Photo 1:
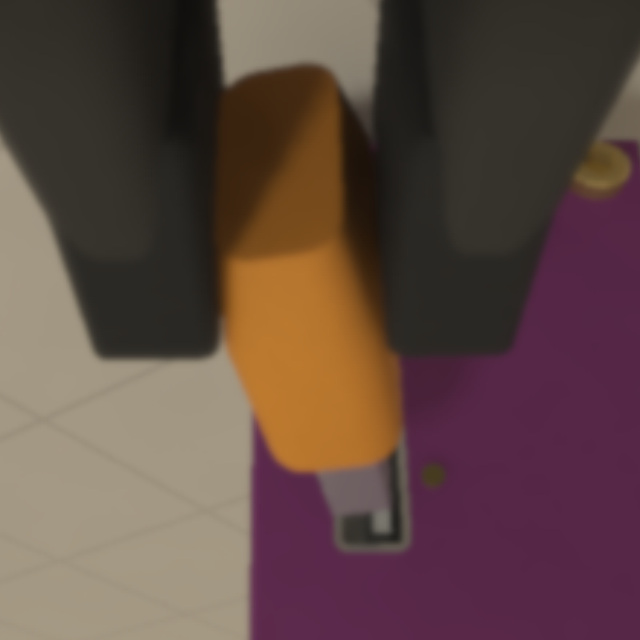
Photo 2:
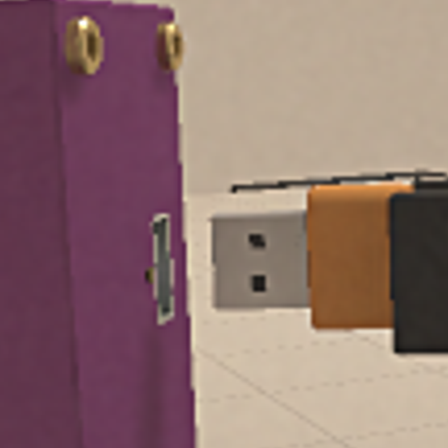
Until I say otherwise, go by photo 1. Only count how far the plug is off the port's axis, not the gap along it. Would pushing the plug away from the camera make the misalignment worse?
No
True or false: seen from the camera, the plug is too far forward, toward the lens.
True
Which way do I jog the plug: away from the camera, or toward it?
away
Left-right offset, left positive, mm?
1 mm
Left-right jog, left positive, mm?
-1 mm
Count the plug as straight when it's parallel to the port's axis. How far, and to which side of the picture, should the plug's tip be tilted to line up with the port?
11° to the left
